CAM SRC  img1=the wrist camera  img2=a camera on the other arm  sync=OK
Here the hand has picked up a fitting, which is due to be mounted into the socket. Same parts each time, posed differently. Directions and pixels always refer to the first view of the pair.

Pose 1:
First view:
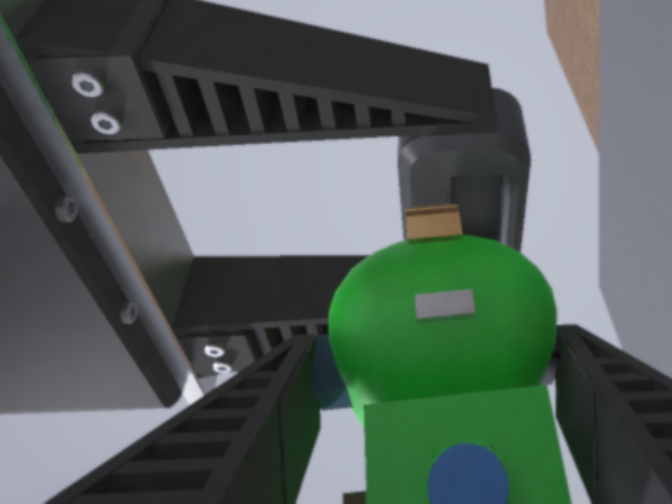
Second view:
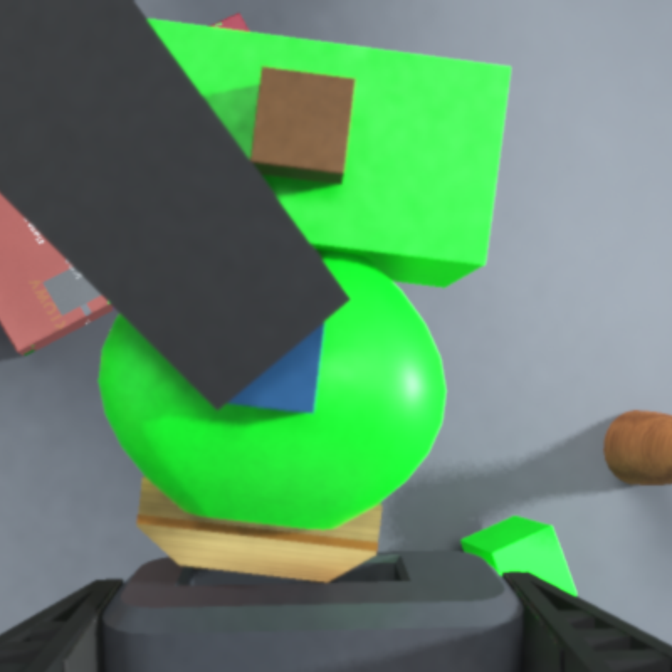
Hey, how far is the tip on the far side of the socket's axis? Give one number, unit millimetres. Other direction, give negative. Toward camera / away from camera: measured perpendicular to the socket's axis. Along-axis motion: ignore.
-5.2
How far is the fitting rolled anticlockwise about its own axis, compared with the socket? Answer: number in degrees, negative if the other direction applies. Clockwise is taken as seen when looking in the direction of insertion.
0
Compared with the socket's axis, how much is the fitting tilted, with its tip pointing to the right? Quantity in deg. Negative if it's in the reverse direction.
-3
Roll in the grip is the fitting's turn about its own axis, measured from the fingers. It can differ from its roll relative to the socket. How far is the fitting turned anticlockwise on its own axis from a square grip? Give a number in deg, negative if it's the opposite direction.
0
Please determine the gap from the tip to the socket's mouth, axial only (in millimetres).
3.8

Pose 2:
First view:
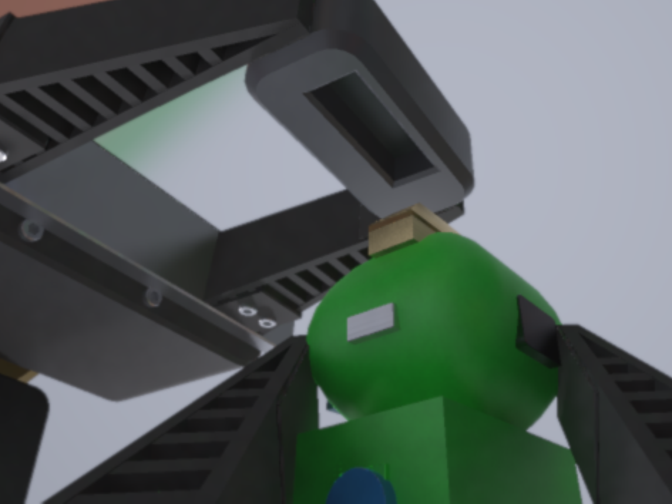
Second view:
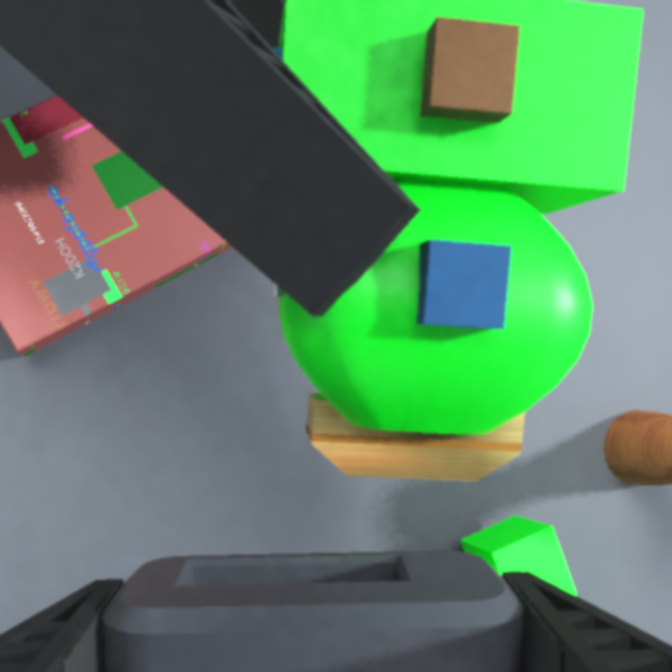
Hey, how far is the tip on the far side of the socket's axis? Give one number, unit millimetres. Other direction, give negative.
+13.0
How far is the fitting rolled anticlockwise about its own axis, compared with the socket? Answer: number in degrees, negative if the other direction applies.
+5
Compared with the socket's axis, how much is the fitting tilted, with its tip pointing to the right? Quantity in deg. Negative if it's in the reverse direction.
-2
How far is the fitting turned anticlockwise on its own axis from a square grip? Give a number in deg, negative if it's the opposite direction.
+32
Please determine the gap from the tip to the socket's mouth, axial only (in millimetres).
12.8
